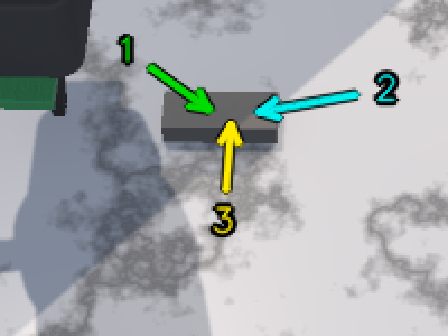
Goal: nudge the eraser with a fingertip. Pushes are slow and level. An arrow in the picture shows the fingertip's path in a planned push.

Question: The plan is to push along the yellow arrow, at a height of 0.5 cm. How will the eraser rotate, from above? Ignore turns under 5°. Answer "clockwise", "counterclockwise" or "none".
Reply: counterclockwise
